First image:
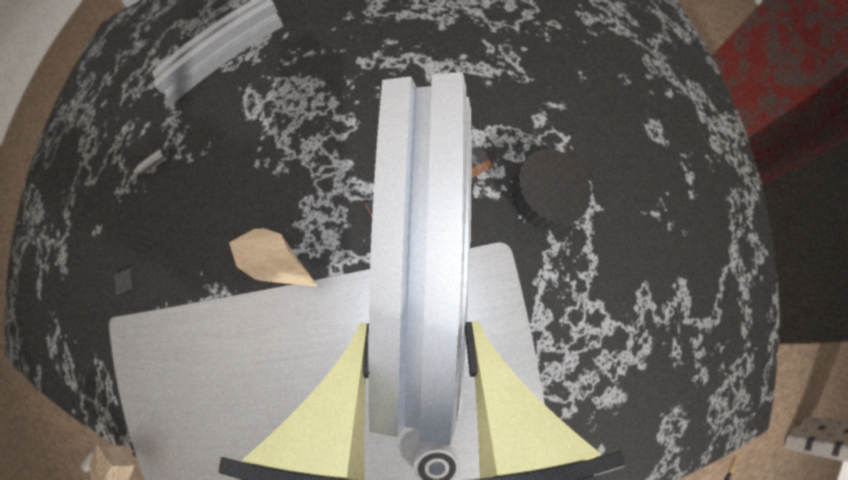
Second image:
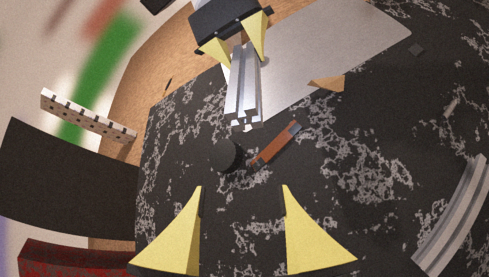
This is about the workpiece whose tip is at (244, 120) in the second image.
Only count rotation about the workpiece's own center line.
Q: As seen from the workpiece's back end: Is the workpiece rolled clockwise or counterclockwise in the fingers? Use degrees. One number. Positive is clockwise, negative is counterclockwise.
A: -14

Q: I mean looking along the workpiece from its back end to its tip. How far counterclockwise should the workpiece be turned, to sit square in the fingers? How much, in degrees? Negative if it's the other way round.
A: -14

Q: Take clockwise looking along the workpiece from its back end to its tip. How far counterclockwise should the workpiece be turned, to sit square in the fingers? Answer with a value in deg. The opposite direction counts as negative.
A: -14

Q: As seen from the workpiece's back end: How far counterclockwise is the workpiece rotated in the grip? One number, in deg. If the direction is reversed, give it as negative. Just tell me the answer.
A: 14
